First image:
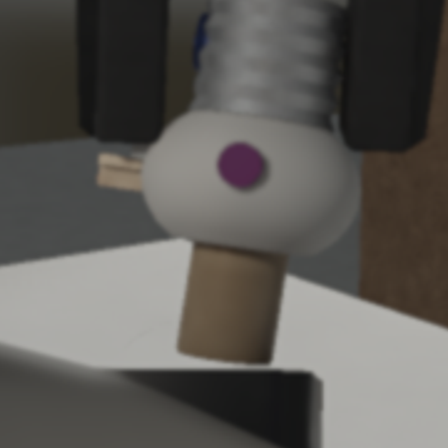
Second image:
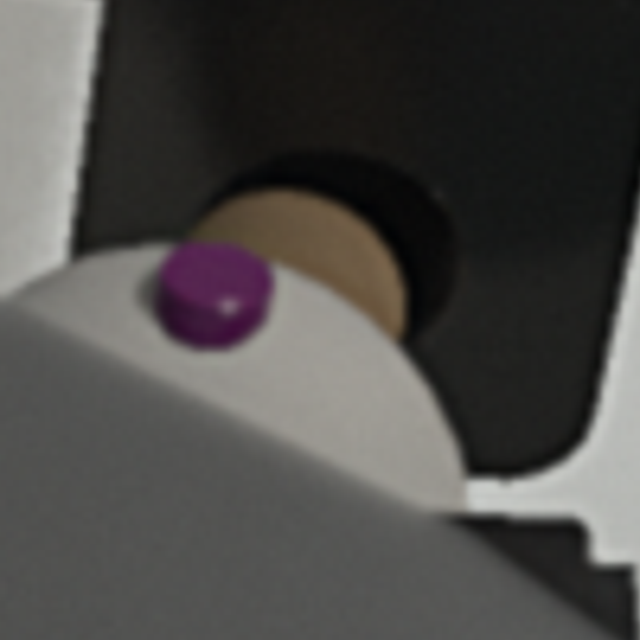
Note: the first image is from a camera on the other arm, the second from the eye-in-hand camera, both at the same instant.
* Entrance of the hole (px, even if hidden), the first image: (209, 378)
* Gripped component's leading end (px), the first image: (223, 358)
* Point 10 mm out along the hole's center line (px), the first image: (212, 284)
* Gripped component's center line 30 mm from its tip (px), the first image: (267, 84)
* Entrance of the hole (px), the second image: (329, 260)
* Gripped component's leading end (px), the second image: (291, 292)
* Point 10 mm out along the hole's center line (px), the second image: (303, 409)
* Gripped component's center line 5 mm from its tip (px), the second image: (263, 351)
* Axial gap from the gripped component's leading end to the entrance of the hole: 2.1 mm
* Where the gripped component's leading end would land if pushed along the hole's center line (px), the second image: (296, 262)
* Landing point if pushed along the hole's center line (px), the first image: (223, 378)
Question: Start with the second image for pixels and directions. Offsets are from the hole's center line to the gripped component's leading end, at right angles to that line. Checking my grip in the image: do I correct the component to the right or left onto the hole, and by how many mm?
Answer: Right, 1.4 mm
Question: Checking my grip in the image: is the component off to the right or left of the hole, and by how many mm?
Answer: Left, 1.4 mm
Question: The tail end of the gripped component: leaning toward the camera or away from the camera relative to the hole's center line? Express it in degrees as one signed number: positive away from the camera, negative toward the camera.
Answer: -8
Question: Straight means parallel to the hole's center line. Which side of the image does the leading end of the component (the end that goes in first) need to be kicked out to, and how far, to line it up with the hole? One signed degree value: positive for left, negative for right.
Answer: 8°
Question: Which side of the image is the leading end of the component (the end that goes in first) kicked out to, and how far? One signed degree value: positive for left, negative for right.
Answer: -8°
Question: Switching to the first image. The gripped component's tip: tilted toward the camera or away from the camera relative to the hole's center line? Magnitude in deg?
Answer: Away, 9 degrees
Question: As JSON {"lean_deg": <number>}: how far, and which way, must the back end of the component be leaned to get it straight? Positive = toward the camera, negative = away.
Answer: {"lean_deg": -9}
